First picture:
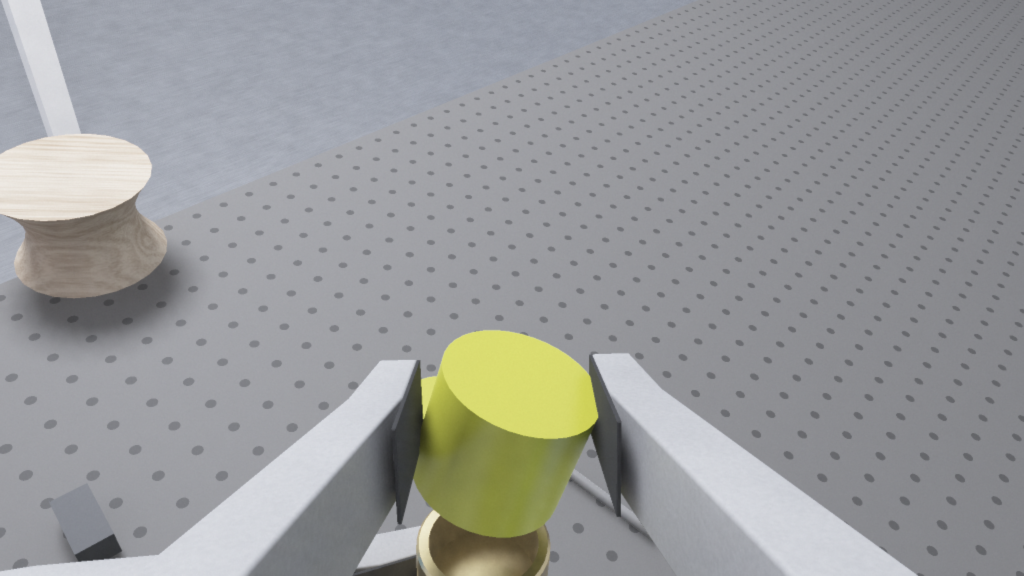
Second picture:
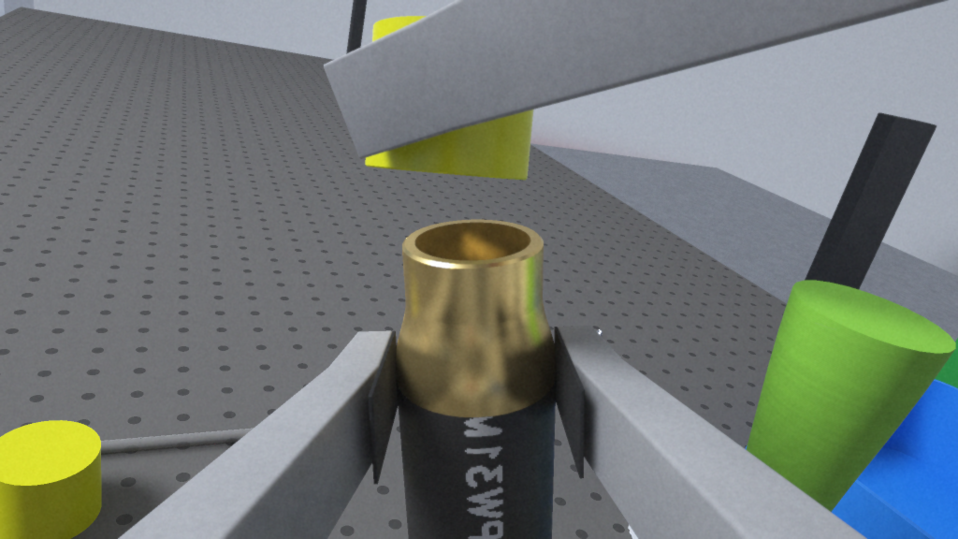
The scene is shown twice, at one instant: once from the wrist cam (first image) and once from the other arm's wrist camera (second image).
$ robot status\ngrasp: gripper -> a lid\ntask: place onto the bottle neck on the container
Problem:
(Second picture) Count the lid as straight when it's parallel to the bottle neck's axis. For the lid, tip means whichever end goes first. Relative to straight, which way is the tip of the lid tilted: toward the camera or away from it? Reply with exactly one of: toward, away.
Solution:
toward

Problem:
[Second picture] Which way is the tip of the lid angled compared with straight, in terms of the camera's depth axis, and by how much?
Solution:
Toward the camera, 13°

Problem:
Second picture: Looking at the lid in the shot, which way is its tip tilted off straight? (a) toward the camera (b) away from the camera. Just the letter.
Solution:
a

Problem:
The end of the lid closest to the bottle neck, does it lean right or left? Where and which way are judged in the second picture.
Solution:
It leans left.

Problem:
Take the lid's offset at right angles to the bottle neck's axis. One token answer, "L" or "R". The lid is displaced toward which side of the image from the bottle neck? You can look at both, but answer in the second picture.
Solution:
L

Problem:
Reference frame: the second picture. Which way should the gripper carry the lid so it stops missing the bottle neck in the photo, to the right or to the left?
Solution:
It should carry it to the right.

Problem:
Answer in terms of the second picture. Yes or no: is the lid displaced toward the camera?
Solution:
No

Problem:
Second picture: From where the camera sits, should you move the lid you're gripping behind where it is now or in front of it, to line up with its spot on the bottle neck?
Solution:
In front

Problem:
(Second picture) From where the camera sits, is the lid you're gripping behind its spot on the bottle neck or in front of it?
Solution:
Behind
